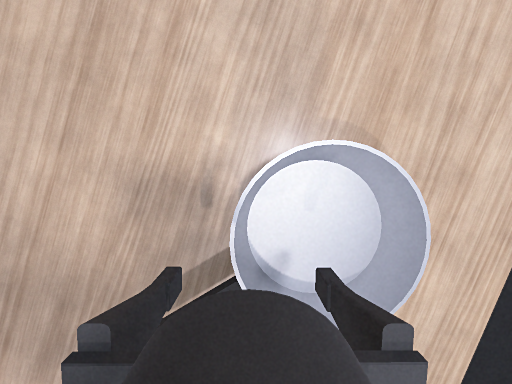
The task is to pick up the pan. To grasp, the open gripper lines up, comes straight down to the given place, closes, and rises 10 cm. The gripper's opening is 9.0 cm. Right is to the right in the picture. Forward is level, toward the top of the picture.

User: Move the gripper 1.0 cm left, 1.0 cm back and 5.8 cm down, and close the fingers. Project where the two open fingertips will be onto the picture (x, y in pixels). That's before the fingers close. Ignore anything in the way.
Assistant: (190, 260) and (287, 260)

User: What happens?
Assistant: It swings in the fingers, since they grip too far from its center of mass.

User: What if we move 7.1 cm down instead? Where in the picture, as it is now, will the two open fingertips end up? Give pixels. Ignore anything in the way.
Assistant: (203, 245) and (295, 245)

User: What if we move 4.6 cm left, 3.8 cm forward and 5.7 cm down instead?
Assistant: (148, 209) and (248, 210)

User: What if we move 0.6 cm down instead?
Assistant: (184, 274) and (312, 275)

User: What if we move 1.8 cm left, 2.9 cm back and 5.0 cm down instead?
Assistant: (179, 284) and (279, 284)
